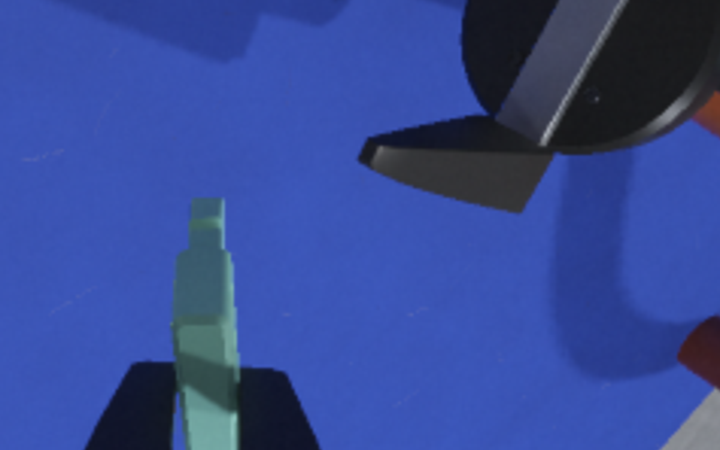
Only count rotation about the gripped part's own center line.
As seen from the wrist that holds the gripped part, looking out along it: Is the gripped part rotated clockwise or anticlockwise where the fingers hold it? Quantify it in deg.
Anticlockwise, 7 deg

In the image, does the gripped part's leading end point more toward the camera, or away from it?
Away

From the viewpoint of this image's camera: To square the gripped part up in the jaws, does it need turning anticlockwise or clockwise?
Clockwise
